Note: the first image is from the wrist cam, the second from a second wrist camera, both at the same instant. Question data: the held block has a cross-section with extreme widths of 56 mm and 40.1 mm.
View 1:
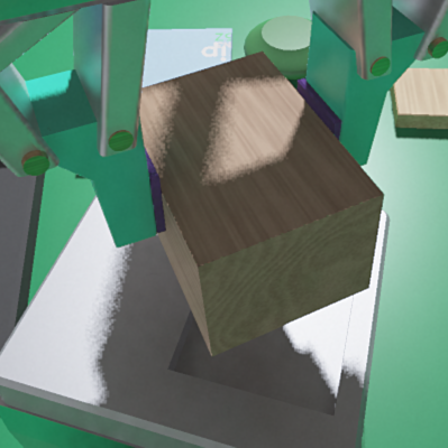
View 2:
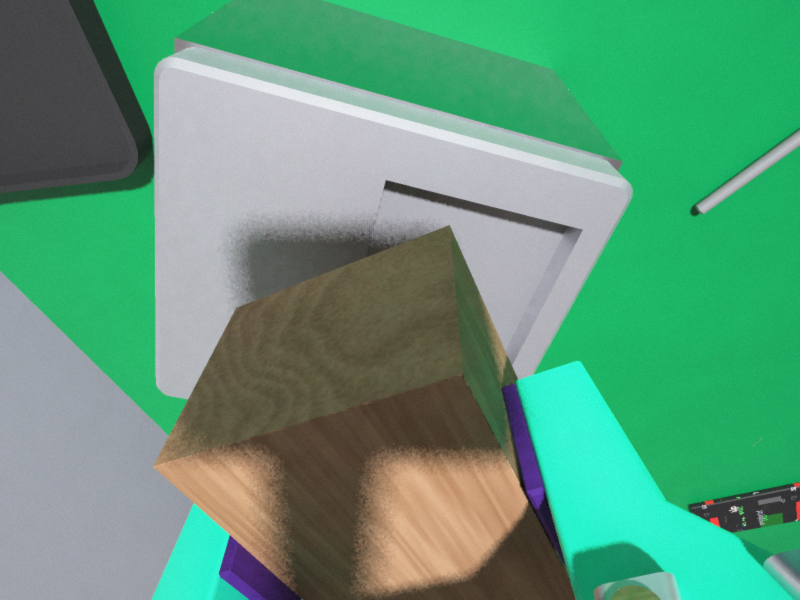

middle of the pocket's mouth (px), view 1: [275, 293]
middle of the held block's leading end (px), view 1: [242, 233]
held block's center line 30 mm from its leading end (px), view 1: [236, 150]
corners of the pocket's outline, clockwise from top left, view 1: [231, 203], [364, 231], [333, 415], [167, 369]
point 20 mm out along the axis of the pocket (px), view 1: [277, 249]
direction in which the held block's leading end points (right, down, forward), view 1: [0.06, 0.74, 0.67]
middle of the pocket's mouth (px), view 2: [443, 317]
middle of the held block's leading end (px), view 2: [405, 383]
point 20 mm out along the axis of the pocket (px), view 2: [450, 376]
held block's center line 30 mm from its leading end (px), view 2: [399, 530]
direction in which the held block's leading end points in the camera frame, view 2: [0.05, -0.57, 0.82]
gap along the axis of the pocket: 24.0 mm
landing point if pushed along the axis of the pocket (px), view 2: [404, 310]
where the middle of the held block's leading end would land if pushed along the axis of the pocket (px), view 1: [242, 287]

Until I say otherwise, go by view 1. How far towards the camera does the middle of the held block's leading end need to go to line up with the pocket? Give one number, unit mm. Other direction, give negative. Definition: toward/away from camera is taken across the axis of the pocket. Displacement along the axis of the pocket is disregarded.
+1.7

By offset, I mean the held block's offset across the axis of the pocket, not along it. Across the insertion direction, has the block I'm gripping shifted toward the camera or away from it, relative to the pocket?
It has shifted away from the camera.

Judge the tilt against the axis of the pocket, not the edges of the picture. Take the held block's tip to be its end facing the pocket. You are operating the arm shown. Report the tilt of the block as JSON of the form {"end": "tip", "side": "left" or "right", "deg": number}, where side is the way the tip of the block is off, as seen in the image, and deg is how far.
{"end": "tip", "side": "right", "deg": 3}

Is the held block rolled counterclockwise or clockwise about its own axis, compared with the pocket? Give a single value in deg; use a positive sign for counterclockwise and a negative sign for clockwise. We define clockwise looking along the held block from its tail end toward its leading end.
+40

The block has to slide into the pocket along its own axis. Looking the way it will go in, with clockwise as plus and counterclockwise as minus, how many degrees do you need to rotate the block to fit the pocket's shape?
+40°

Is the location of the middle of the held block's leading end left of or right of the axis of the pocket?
left

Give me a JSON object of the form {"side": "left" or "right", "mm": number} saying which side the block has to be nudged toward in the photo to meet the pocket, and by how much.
{"side": "right", "mm": 9.2}

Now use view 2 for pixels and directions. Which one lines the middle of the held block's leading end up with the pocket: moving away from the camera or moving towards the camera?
away

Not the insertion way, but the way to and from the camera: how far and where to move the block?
2.9 mm farther from the camera
